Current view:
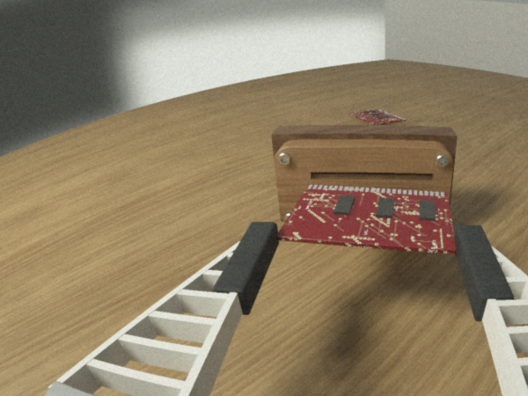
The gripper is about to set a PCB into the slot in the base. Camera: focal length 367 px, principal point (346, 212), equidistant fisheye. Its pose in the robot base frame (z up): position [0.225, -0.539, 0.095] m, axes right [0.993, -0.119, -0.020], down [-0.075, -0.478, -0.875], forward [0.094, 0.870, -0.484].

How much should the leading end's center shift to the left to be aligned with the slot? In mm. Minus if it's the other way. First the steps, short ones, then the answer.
Leading end at (377, 189), slot at (371, 176)
Gap along the axis ≈ 24.6 mm
Pushed straight in, it lands at (376, 165)
Its miss has a component of 5.0 px to the right
Scale that way ≈ 2.27 px/mm
Offset = 5.0 / 2.27 = 2.2 mm
Answer: 2.2

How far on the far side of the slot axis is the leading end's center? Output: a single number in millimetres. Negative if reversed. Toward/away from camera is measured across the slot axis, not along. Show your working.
Leading end at (377, 189), slot at (371, 176)
Gap along the axis ≈ 24.6 mm
Pushed straight in, it lands at (376, 165)
Its miss has a component of 10.5 px nearer to the camera
Scale that way ≈ 2.09 px/mm
Offset = 10.5 / 2.09 = 5.0 mm
Answer: -5.0

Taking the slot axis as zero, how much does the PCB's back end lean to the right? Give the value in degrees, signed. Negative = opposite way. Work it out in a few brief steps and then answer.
Leading end at (377, 189)
30 mm back along its center line: (367, 230)
If it were straight, that would be at (377, 232)
The difference has a component of 10.1 px to the left
At about 3.27 px/mm, that's 10.1 / 3.27 = 3.1 mm
Its back end leans asin(3.1 / 30) = 6° that way, so its leading end points to the right
Answer: -6

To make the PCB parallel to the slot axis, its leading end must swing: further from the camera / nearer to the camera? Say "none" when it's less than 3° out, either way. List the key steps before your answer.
Leading end at (377, 189)
30 mm back along its center line: (367, 230)
If it were straight, that would be at (377, 232)
The difference has a component of 0.7 px nearer to the camera
At about 2.77 px/mm, that's 0.7 / 2.77 = 0.3 mm
Its back end leans asin(0.3 / 30) = 1° that way, so its leading end points further from the camera
Answer: none

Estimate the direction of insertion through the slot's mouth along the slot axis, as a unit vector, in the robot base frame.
[0.19, 0.98, 0.00]

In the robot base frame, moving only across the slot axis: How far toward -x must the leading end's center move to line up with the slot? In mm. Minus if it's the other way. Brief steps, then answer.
Move to the right ≈ -2.2 mm, along [0.98, -0.19, 0.00]
Move further from the camera ≈ 5.0 mm, along [0.00, 0.00, -1.00]
x: -2.2 × 0.98 + 5.0 × 0.0 = -2.2 mm
Answer: 2.2

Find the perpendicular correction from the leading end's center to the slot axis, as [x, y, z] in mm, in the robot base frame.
[-2.2, 0.4, -5.0]

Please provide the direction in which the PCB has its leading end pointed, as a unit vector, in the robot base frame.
[0.29, 0.96, -0.01]
